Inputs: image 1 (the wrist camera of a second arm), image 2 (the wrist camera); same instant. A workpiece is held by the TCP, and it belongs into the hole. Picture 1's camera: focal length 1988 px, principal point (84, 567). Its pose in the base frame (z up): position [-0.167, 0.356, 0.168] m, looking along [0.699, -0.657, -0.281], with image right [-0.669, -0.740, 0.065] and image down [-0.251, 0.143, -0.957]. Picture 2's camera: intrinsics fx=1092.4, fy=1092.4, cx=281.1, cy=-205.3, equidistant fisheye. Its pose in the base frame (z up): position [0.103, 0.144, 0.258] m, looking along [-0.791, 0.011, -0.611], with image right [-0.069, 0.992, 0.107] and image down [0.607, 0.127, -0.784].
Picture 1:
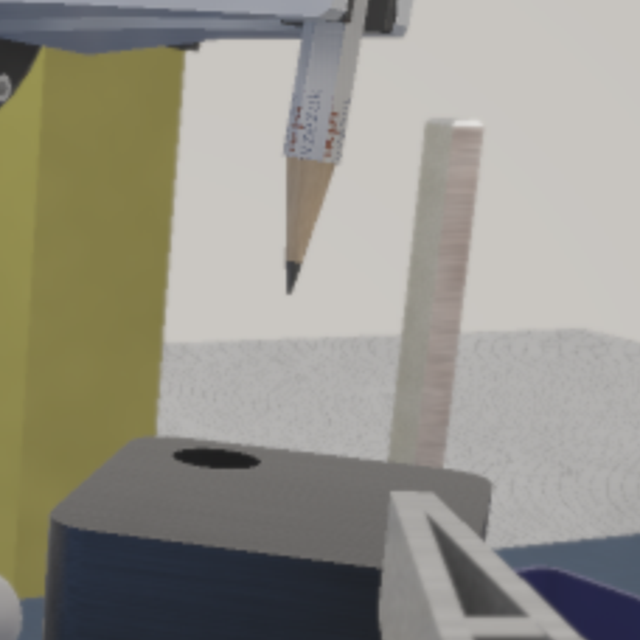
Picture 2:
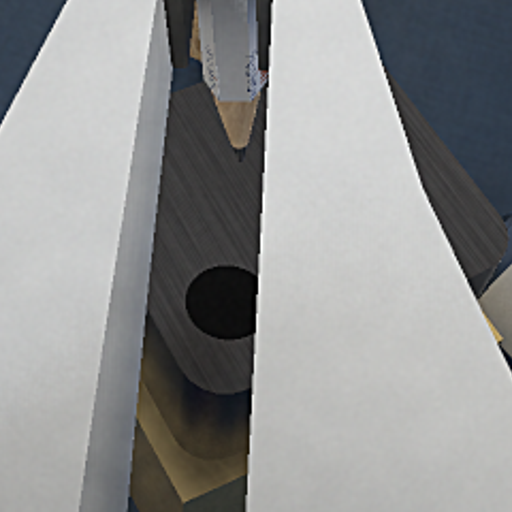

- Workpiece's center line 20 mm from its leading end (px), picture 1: (312, 150)
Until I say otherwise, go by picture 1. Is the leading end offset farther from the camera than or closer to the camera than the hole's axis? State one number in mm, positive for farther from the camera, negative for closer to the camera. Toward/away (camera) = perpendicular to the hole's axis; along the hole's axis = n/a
-6.1
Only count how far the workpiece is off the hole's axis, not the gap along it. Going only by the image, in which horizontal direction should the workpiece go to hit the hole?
Leftward
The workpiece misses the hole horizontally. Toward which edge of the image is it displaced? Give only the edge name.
right
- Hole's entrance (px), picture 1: (216, 458)
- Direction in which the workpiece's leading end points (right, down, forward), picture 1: [-0.15, 0.97, 0.20]
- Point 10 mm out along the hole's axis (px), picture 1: (222, 391)
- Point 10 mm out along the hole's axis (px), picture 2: (232, 273)
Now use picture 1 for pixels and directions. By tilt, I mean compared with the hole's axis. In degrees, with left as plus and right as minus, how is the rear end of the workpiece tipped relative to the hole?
-4.2°
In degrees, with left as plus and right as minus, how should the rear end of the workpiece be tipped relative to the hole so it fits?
+4.2°
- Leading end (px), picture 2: (240, 159)
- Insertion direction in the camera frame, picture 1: [-0.07, 0.96, 0.28]
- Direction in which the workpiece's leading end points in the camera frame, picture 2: [0.00, 0.79, 0.61]
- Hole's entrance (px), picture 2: (227, 302)
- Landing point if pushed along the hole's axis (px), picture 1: (271, 472)
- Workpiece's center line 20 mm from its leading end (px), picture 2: (235, 72)
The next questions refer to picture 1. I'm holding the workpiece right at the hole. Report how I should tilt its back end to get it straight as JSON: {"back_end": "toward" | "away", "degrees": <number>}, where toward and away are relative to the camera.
{"back_end": "toward", "degrees": 4.8}
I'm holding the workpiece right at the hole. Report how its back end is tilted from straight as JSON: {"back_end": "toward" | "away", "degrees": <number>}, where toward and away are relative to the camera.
{"back_end": "away", "degrees": 4.8}
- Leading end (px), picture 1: (288, 294)
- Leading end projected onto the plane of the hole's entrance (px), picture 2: (227, 245)
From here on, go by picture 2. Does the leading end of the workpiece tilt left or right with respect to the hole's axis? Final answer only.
Right
